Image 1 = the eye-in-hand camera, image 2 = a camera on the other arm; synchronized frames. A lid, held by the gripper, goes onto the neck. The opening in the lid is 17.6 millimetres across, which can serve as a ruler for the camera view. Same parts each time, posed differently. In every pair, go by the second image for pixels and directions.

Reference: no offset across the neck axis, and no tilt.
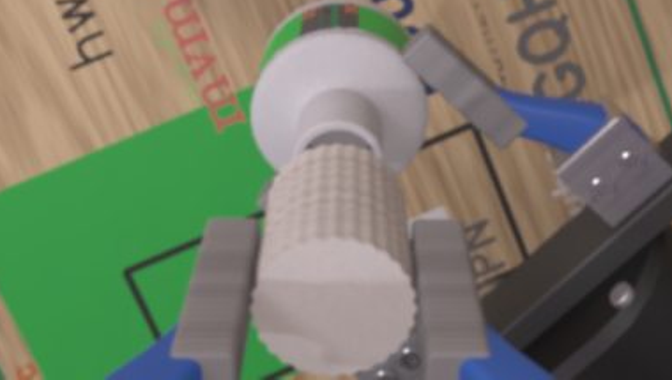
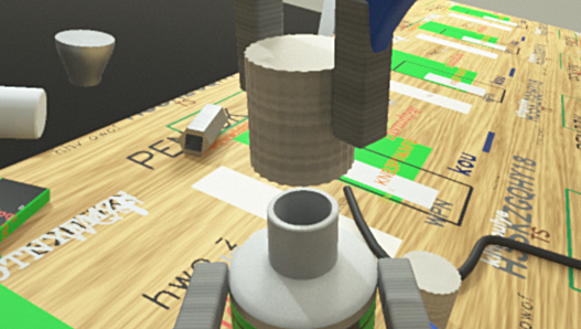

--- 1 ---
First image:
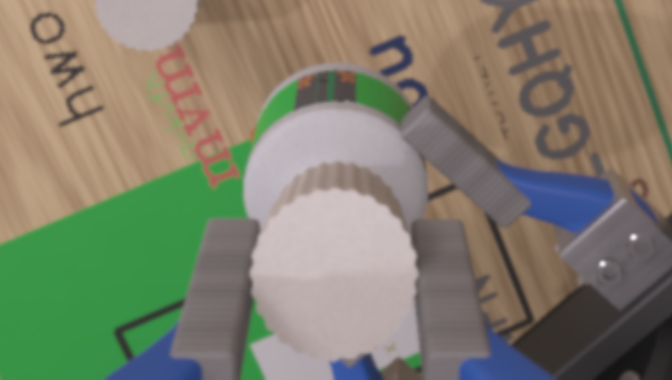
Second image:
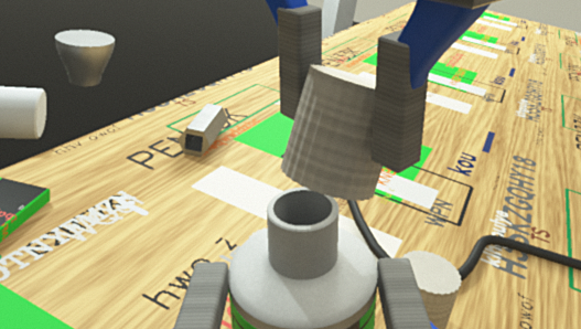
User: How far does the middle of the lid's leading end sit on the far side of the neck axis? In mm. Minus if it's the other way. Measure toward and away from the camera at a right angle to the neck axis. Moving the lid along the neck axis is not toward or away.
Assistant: +4.6

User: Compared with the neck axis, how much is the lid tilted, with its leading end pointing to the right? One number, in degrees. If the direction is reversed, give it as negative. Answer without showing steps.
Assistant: -16

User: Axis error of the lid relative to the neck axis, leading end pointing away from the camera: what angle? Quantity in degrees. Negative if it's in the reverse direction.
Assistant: -15

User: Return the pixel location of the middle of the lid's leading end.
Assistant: (327, 179)

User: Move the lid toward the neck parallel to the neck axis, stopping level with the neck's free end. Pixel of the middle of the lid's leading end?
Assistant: (326, 195)
